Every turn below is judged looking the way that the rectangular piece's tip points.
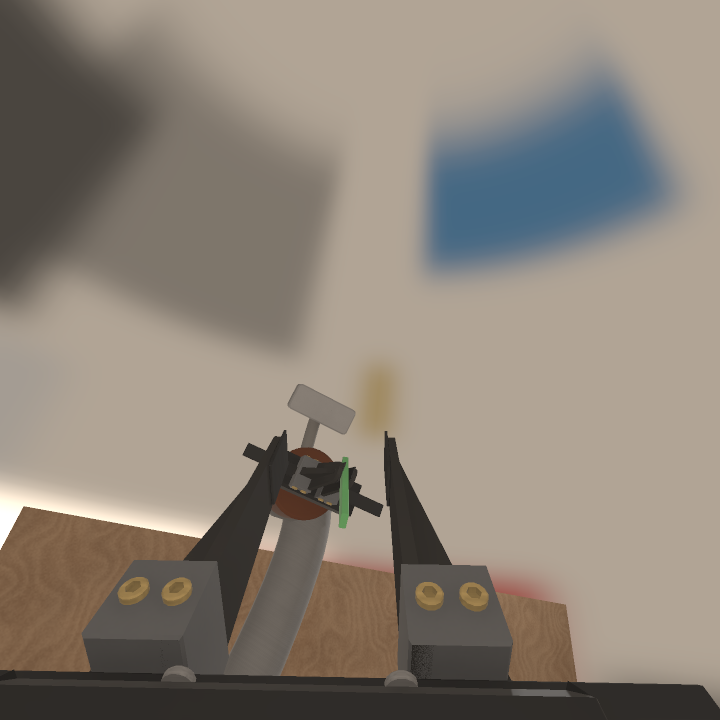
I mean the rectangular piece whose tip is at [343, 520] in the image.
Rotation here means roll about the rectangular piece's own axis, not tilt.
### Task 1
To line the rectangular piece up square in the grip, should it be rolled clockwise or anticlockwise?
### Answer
anticlockwise

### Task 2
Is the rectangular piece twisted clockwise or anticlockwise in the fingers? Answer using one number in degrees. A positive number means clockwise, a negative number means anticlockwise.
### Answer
18
